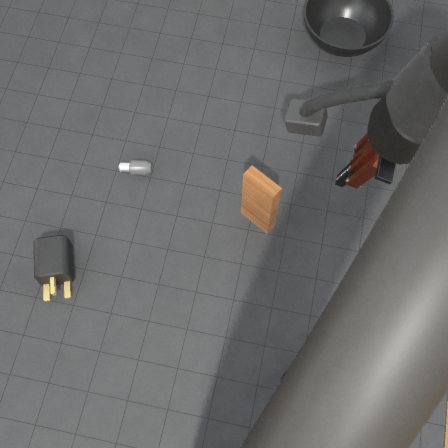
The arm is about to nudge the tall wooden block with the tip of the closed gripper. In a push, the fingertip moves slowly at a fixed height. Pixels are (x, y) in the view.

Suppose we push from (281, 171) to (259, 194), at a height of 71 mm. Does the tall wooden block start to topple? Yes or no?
Yes
